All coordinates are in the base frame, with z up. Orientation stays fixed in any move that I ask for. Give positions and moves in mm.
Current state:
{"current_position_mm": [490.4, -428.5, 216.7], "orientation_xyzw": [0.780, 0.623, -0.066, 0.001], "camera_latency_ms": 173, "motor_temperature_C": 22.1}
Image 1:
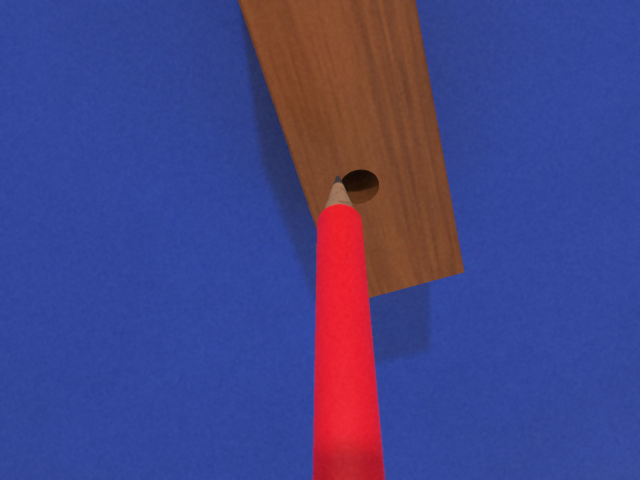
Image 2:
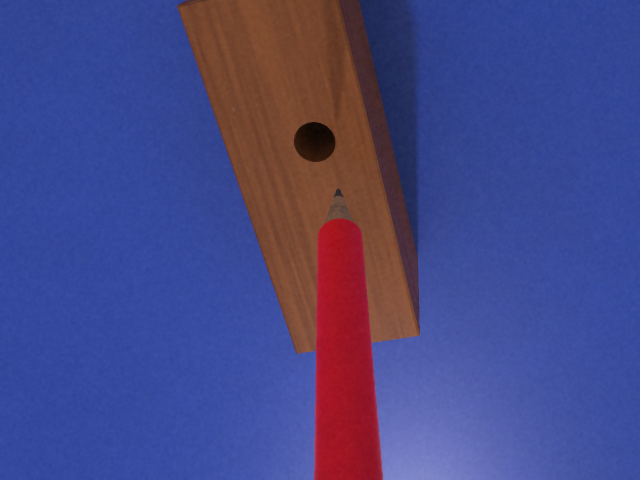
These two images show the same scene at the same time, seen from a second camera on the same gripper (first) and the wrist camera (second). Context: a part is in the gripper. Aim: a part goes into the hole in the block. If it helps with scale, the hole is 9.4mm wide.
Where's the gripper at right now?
[490.4, -428.5, 216.7]
